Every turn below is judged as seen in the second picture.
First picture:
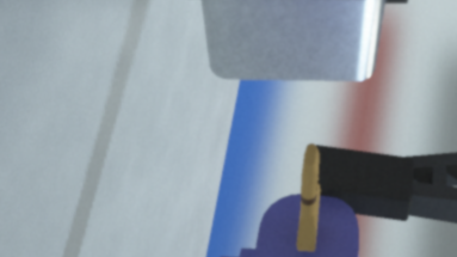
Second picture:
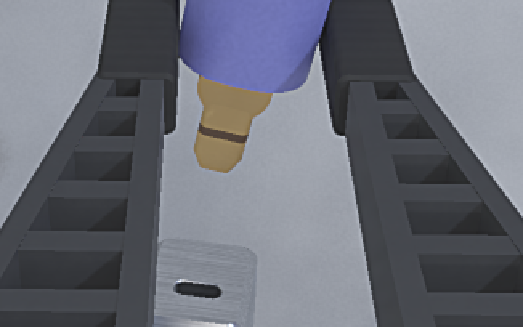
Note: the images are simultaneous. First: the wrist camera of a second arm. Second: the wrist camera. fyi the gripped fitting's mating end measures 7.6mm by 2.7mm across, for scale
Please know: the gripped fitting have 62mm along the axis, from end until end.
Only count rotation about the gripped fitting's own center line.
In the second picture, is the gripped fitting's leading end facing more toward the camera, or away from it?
away
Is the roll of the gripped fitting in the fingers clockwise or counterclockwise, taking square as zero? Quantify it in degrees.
6 degrees clockwise
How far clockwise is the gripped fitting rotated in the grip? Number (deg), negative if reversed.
6
